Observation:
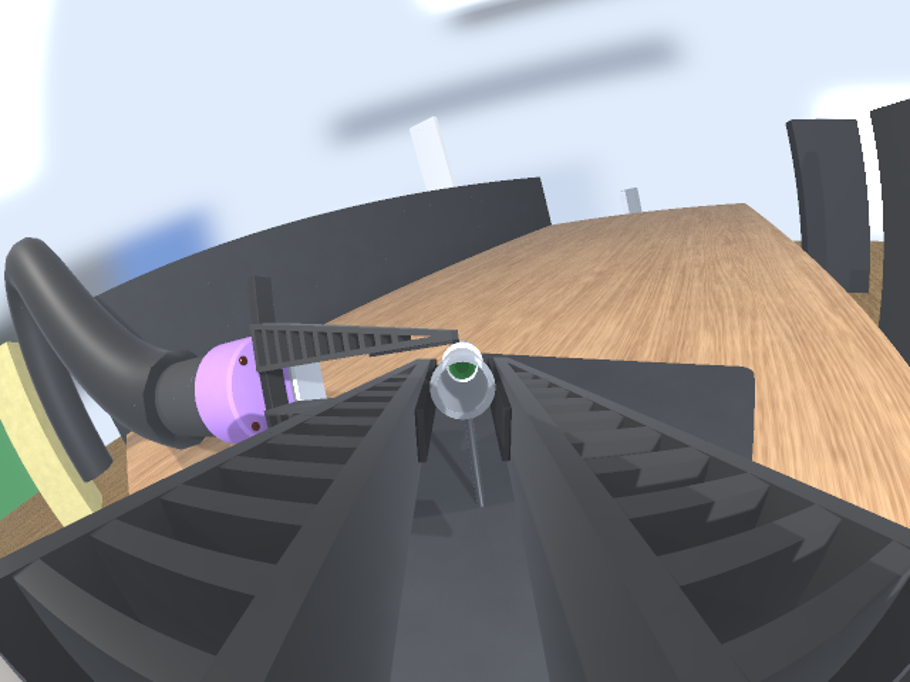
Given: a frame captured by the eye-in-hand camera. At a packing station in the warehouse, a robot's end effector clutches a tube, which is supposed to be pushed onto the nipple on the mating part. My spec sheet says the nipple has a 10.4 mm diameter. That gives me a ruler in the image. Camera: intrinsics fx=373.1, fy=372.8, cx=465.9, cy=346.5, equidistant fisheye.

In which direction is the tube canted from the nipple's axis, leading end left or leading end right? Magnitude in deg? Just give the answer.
left, 0.2°
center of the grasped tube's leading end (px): (462, 366)
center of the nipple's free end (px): (462, 366)
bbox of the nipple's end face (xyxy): [451, 355, 473, 377]
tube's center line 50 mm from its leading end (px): (462, 385)
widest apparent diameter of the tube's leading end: 39 px
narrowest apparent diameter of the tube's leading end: 38 px
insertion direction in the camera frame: [-0.01, -0.03, 1.00]
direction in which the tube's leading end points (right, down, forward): [-0.01, -0.03, 1.00]
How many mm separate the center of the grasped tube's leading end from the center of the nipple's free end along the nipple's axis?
Can't tell exactly when looking along the axis: probably 0 to 13 mm. A look from the side would help.
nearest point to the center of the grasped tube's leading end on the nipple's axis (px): (462, 366)
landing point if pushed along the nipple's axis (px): (462, 366)
